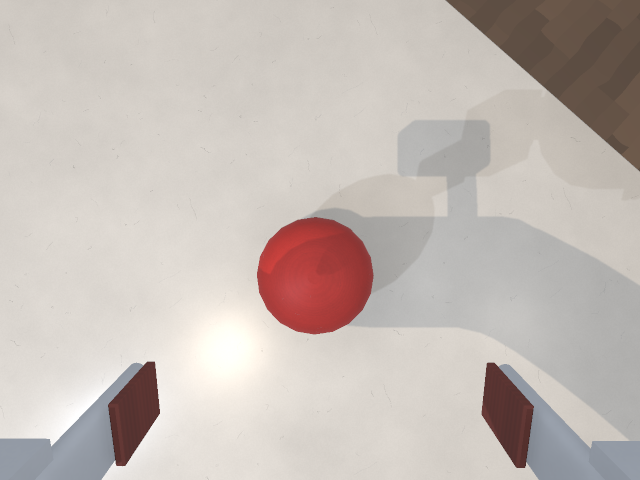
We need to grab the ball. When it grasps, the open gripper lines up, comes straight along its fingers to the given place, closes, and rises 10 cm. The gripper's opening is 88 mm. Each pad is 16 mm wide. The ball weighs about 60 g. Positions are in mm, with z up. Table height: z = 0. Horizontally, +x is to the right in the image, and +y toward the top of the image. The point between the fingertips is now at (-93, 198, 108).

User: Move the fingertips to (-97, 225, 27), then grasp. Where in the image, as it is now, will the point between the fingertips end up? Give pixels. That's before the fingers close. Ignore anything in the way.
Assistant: (314, 275)

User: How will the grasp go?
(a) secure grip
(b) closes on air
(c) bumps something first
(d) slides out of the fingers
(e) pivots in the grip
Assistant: a

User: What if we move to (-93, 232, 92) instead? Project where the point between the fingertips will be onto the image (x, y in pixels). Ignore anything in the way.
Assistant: (320, 262)
